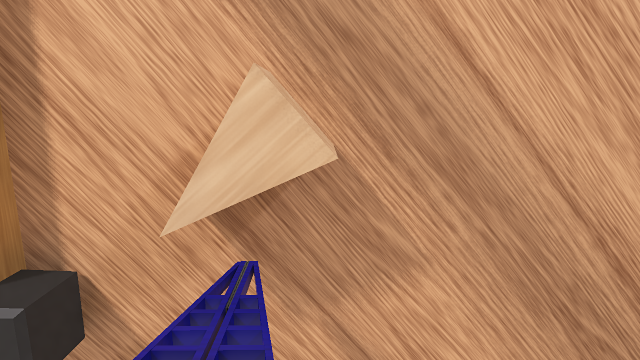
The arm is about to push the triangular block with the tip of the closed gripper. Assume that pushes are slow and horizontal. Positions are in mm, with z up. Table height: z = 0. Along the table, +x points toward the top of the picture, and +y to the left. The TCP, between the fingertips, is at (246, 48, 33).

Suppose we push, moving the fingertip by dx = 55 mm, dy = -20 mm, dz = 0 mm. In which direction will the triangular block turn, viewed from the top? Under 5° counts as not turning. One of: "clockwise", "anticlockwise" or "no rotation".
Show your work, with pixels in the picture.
The push goes from (248, 265) to (290, 142).
In the picture, it goes mostly up.
The center of mass is at (258, 148). Projected to the push's height, it's at (254, 151).
The push's line passes right of the center of mass.
Pushing up, right of the center of mass, turns it counterclockwise.
Answer: anticlockwise

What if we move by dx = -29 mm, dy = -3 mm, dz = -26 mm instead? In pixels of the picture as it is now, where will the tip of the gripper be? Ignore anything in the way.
(265, 292)

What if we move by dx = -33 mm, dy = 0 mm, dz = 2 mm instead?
(250, 334)
